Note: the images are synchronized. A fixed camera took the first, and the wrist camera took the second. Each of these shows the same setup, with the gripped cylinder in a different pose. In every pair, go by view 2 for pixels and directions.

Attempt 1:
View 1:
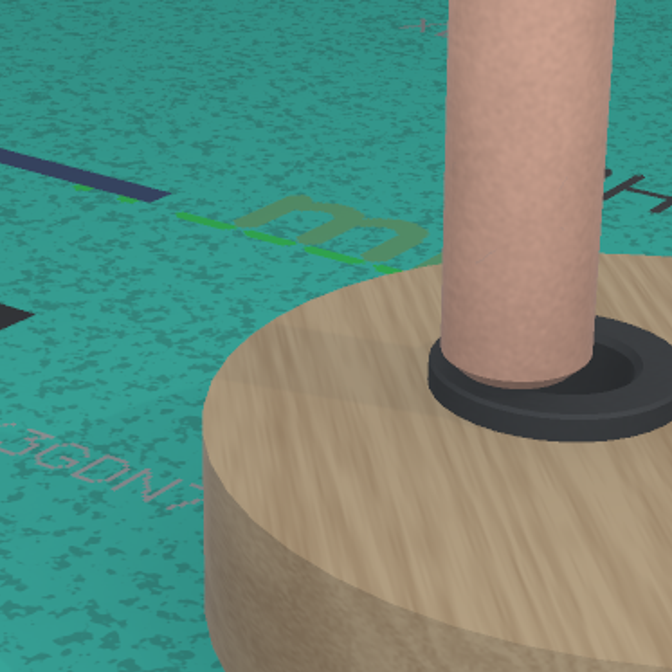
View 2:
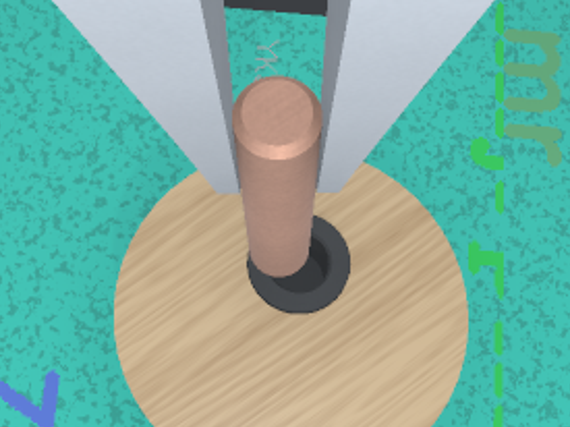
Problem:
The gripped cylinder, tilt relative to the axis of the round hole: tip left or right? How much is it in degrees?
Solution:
Right, 2.9°
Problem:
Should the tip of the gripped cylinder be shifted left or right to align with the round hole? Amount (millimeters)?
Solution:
Right, 6 mm
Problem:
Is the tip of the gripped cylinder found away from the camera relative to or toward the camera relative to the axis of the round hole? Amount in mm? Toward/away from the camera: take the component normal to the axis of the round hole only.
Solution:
Away, 2 mm
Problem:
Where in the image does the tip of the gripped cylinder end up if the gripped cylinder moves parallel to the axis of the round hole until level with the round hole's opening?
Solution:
[279, 251]

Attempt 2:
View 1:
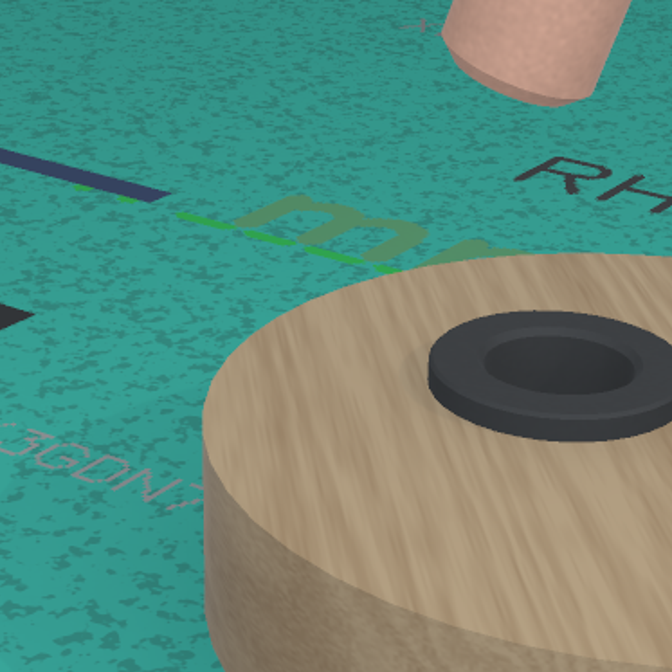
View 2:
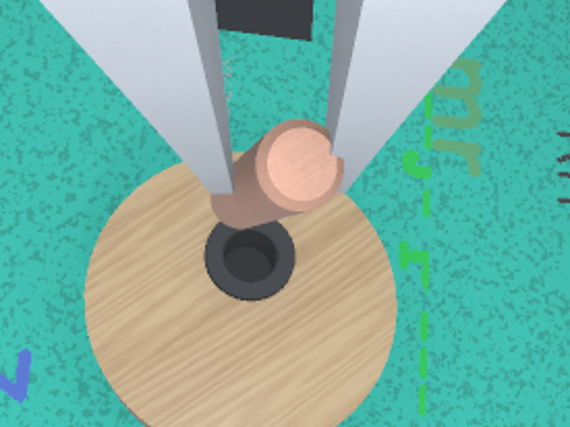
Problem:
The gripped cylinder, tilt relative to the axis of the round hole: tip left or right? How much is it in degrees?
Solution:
Left, 8.0°
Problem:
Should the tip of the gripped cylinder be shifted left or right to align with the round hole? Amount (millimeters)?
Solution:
Right, 7 mm
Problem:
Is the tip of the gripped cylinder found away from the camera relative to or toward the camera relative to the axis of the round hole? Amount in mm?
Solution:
Away, 4 mm
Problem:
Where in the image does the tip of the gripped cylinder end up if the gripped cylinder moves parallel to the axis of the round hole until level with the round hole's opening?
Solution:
[232, 237]

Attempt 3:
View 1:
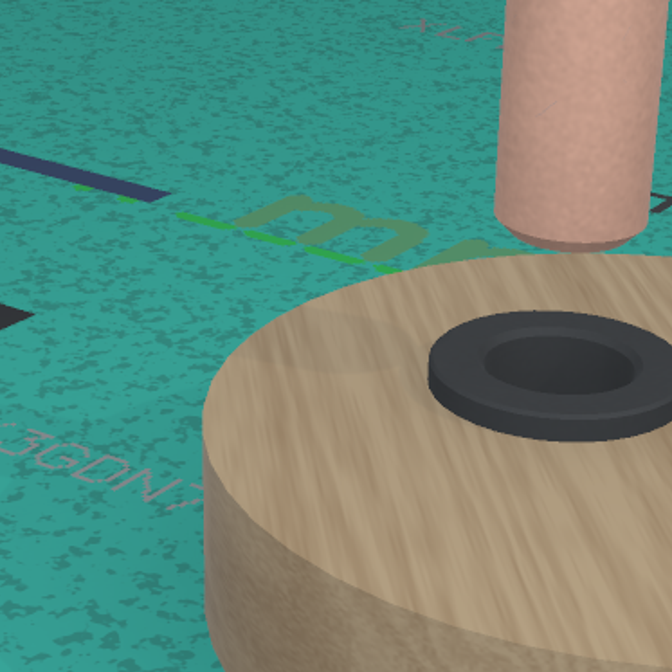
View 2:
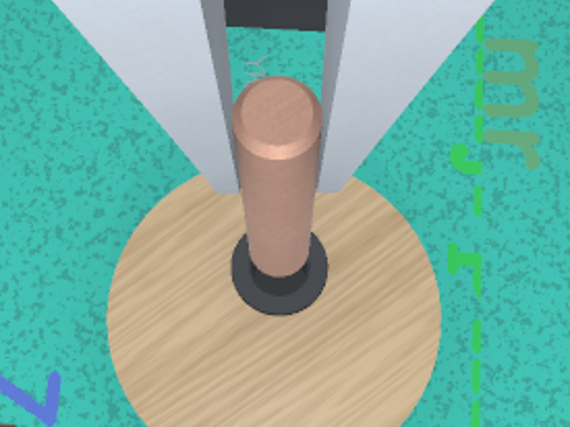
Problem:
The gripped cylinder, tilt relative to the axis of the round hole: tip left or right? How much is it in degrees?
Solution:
0.0°
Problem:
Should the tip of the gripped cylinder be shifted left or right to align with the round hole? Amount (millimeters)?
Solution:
0 mm
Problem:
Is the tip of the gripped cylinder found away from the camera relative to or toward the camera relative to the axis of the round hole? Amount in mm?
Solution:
0 mm
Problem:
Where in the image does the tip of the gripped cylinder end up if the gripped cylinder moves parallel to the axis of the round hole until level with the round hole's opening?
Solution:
[279, 266]

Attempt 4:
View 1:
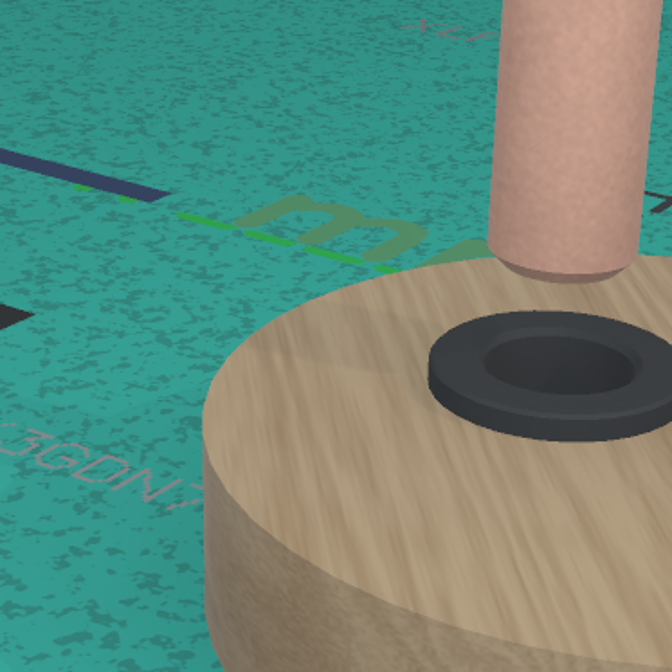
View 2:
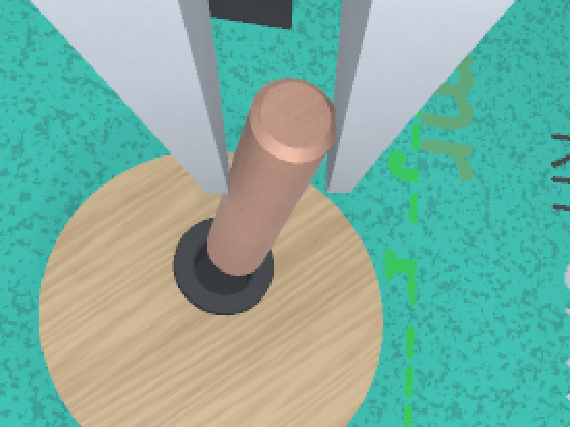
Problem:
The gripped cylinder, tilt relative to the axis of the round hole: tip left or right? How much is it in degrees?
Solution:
Left, 1.4°
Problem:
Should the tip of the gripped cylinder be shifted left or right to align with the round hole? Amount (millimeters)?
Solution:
Left, 1 mm
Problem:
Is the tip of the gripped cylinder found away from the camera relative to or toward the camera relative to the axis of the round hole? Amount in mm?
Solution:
Away, 2 mm
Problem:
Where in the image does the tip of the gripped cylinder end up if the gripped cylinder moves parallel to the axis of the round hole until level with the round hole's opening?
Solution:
[232, 259]
